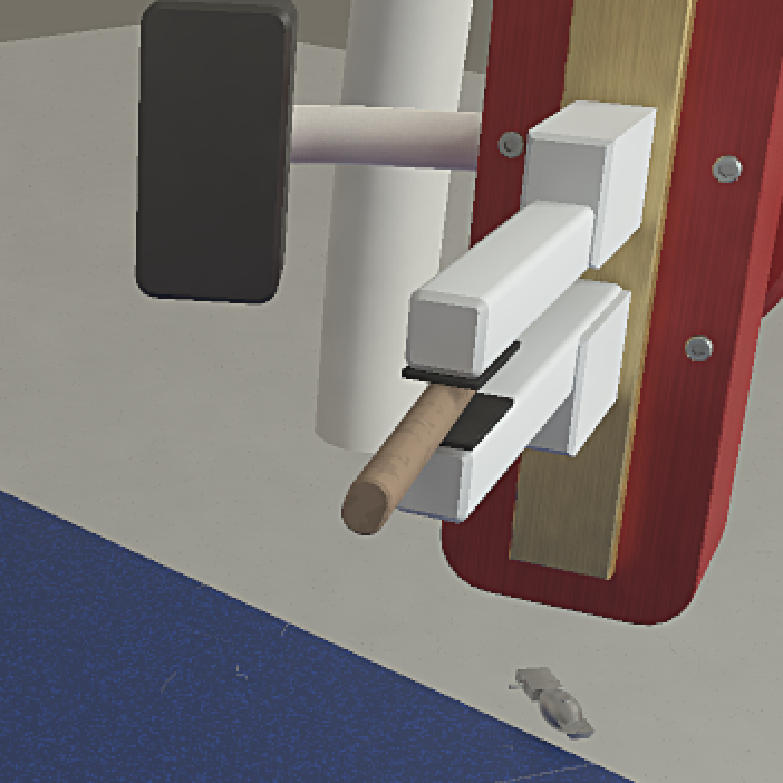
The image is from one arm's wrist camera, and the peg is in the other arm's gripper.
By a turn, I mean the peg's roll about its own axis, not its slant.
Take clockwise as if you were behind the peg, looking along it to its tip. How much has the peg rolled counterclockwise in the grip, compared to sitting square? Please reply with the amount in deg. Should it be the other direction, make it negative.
15.6
